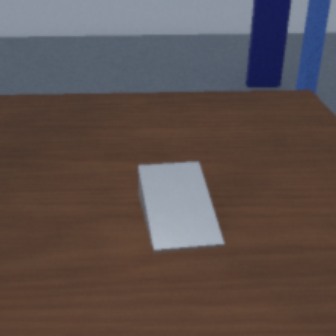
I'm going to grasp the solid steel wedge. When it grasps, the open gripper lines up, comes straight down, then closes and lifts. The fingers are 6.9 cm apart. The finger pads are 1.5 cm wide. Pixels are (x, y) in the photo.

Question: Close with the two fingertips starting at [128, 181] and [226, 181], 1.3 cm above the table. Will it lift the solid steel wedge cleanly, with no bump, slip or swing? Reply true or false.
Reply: true
